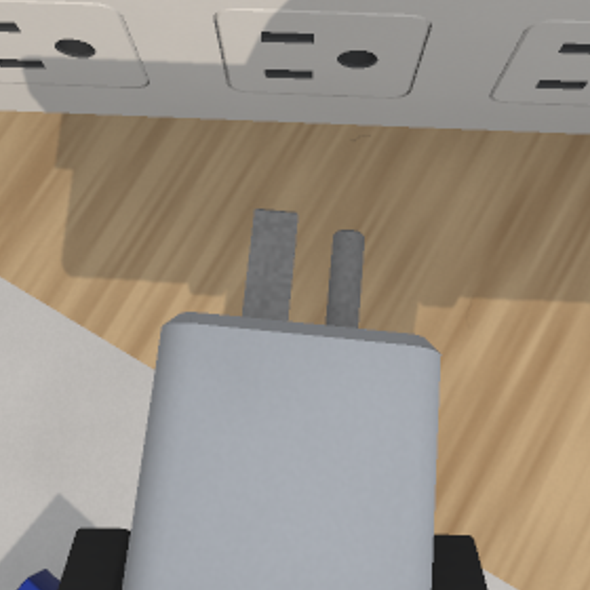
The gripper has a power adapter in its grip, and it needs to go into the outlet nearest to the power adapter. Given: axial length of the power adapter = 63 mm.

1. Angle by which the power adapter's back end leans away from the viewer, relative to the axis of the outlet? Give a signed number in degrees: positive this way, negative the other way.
-6
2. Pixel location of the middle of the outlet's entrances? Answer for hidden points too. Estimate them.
[320, 58]
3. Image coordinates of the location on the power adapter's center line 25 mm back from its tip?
[294, 395]
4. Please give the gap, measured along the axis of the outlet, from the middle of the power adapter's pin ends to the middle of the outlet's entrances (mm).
28.4
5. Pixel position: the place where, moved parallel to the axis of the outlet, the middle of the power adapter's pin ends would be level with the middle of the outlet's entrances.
[317, 56]
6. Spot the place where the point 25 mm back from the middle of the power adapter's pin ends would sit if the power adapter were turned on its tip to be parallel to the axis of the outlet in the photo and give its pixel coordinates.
[302, 398]
